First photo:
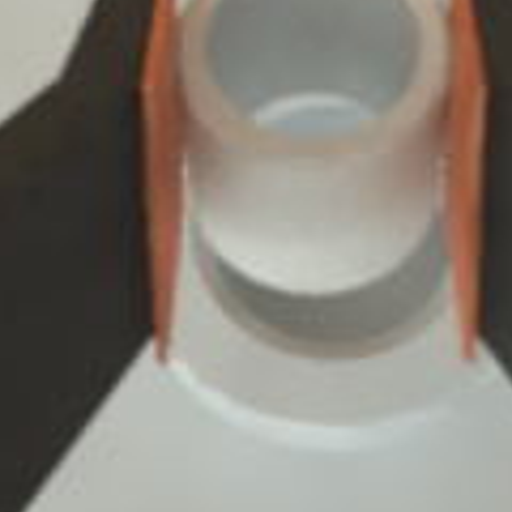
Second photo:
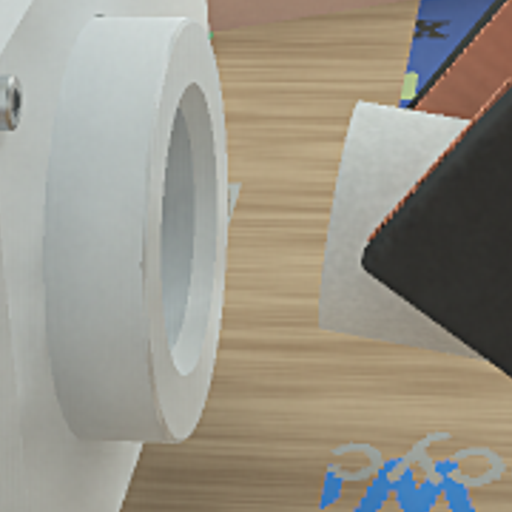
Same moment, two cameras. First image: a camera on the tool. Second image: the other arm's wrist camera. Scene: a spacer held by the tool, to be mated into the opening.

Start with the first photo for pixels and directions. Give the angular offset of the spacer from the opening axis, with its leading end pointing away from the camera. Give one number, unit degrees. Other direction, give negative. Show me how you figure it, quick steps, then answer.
Leading end at (314, 177)
20 mm back along its center line: (313, 56)
If it were straight, that would be at (306, 93)
The difference has a component of 37.3 px farther from the camera
At about 12.03 px/mm, that's 37.3 / 12.03 = 3.1 mm
Its tail end leans asin(3.1 / 20) = 9° that way, so its leading end points closer to the camera
Final answer: -9
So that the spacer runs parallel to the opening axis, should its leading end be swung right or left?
Right
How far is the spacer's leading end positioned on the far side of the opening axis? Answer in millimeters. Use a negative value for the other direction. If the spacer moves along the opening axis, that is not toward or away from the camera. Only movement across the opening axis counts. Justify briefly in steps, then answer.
The first photo: leading end at (314, 177), opening at (333, 214)
The second photo: leading end at (340, 214), opening at (190, 227)
Let g be the gap along the axis, d the offset away from the first photo's camera, and s the offset to the right in the first photo
s ≈ -1.5 mm
In the first photo it looks 3.3 mm out along the axis: 0.3 g + 0.95 d + 0.01 s = 3.3
In the second photo it looks 14.1 mm out along the axis: 0.98 g + 0.11 d - 0.16 s = 14.1
Solving: g = 14.3 mm, d = -1.0 mm
Final answer: -1.0
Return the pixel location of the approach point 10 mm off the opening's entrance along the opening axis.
(331, 180)
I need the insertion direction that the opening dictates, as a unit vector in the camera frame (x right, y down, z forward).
[0.04, 0.45, 0.89]
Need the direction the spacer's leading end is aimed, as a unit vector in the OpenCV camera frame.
[0.01, 0.59, 0.81]
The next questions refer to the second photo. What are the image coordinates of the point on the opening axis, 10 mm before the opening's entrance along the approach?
(294, 231)
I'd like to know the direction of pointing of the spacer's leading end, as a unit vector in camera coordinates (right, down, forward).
[-0.97, -0.16, 0.16]
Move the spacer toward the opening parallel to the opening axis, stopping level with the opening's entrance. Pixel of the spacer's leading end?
(192, 210)
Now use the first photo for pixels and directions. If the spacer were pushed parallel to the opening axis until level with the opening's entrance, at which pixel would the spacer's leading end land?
(318, 226)
